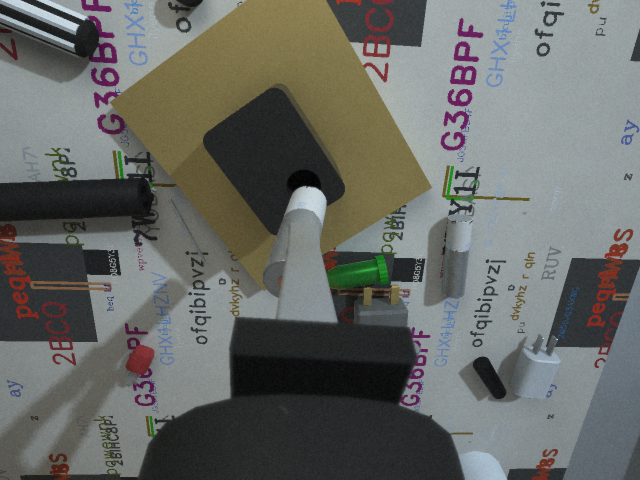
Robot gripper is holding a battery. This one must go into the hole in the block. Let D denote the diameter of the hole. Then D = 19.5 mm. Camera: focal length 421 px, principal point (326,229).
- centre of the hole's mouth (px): (303,186)
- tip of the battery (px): (308,202)
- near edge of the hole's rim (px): (302,169)
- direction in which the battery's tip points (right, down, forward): [0.09, -0.50, 0.86]
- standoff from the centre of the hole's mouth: 29.7 mm
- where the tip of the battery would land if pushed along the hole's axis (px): (307,186)
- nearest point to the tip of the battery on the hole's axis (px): (304,202)

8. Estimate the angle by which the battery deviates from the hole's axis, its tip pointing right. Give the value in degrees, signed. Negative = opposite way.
9

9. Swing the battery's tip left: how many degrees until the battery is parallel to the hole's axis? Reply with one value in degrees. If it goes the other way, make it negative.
9

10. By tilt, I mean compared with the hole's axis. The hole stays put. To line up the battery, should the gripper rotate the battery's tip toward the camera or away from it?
Rotate the tip 9° away from the camera.
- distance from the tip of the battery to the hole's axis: 2.1 mm
